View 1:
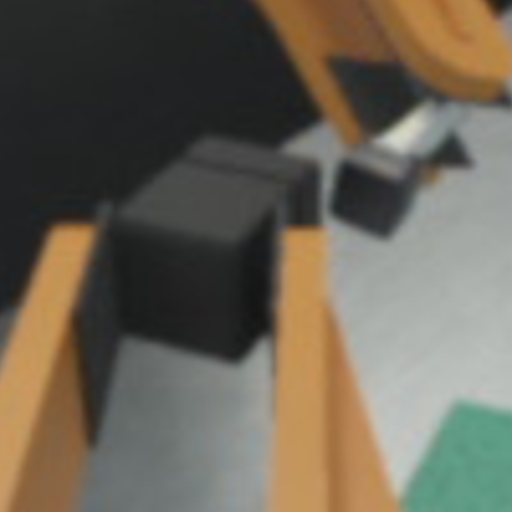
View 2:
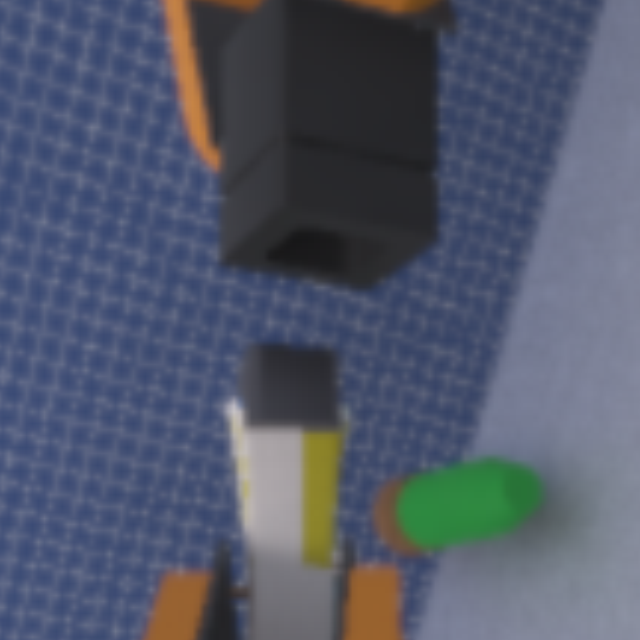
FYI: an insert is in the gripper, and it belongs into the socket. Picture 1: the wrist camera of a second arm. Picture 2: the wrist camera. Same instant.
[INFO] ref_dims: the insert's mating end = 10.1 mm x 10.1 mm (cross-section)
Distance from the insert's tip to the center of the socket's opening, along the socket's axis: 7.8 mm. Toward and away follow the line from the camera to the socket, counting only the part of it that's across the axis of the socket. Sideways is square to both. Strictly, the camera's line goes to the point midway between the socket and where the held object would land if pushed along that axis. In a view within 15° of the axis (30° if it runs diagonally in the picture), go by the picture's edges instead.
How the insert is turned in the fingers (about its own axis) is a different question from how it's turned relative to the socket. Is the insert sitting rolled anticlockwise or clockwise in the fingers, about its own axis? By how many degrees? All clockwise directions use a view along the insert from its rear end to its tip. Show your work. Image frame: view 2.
Across its tip, its midline runs from [243, 356] to [333, 362]
Square in the fingers, that would run from [243, 360] to [333, 358]
So it's rolled about 15° clockwise
So: 15 degrees clockwise

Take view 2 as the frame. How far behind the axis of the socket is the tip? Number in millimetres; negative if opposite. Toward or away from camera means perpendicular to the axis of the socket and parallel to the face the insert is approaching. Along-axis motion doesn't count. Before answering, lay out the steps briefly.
View 2: tip at [288, 359], socket at [326, 252]
View 1: tip at [364, 200], socket at [261, 206]
Let g be the gap along the axis, d the offset away from view 2's camera, and s the offset to the right in view 2
s ≈ -3.9 mm
In view 2 it looks 11.2 mm out along the axis: 0.93 g + 0.36 d = 11.2
In view 1 it looks 9.2 mm across the axis (right is positive): 0.96 d + 0.28 s = 9.2
Solving: g = 7.9 mm, d = 10.7 mm
So: 10.7

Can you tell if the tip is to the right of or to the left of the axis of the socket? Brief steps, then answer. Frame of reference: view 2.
Tip at [288, 359], socket at [326, 252]
Gap along the axis ≈ 7.8 mm
Pushed straight in, it lands at [288, 288]
Its miss has a component of 37.8 px to the left
Scale that way ≈ 9.72 px/mm
Offset = 37.8 / 9.72 = 3.9 mm
So: left

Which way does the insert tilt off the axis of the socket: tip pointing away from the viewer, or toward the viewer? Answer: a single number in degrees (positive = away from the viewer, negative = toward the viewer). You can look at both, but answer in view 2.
0

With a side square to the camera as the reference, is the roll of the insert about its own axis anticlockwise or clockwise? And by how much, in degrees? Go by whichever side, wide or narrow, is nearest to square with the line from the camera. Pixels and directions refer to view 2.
Hard to tell from this view: probably between 14 degrees clockwise and 16 degrees anticlockwise. I'd look again from closer, or from another side.
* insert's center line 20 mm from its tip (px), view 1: [415, 141]
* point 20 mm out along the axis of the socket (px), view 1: [323, 144]
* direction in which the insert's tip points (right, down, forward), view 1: [-0.37, 0.50, -0.78]
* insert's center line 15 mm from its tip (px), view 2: [289, 498]
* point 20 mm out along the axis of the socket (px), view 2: [326, 447]
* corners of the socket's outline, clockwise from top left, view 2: [259, 260], [298, 225], [396, 243], [352, 277]
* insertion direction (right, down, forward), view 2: [-0.01, -0.99, 0.13]
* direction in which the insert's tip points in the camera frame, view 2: [-0.02, -0.99, 0.14]
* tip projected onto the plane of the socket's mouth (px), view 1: [341, 227]
